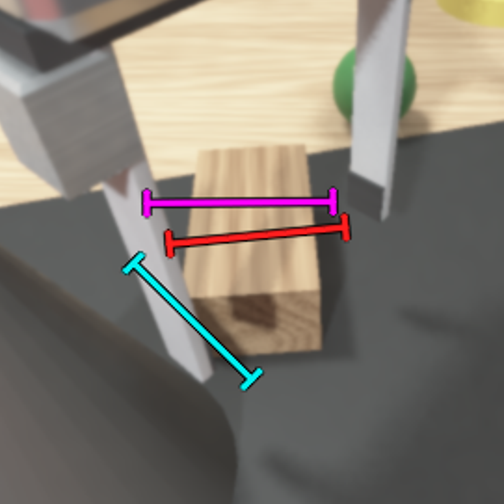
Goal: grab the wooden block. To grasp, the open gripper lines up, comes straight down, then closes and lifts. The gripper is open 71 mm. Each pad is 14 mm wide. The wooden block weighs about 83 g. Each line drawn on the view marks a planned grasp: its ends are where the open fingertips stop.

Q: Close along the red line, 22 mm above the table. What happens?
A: It's held firmly, and lifts cleanly.
